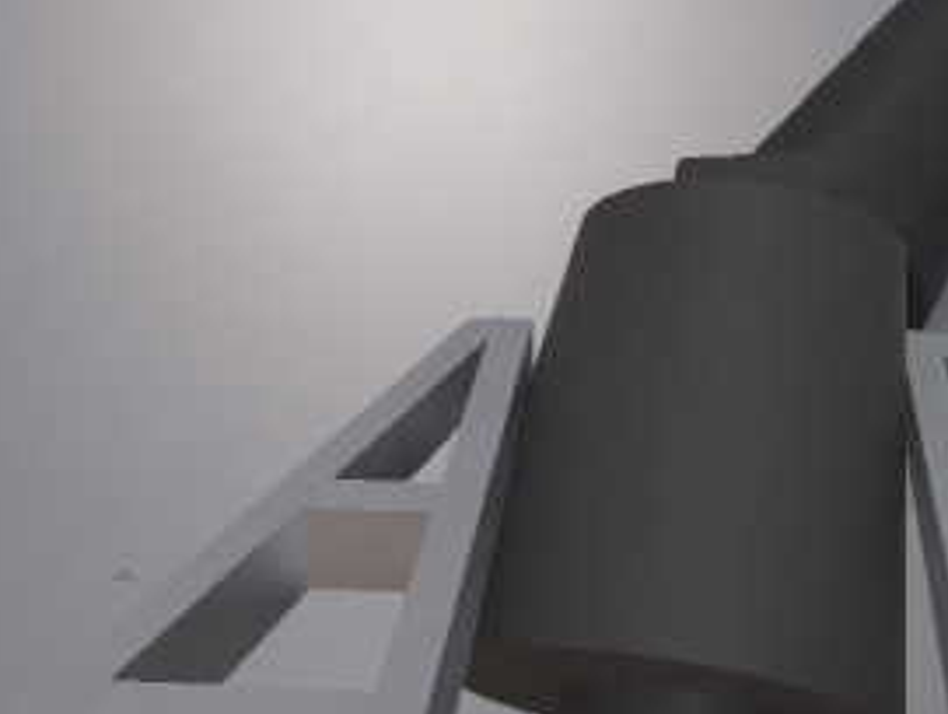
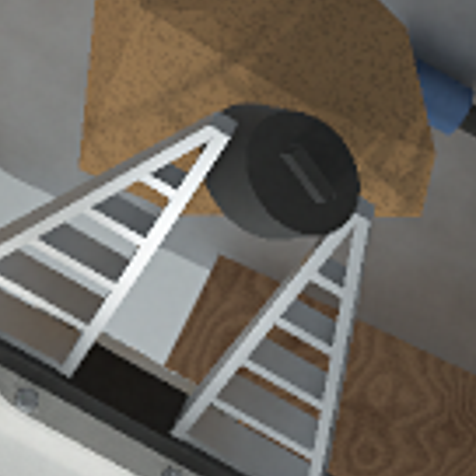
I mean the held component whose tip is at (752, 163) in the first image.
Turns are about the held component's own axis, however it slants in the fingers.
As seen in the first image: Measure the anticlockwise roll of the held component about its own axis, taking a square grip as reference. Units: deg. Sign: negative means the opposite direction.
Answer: 21.6

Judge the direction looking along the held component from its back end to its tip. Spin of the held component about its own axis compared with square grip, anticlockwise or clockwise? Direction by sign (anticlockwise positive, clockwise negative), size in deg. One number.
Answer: 21.6

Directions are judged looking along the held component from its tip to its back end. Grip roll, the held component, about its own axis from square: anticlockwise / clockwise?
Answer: clockwise
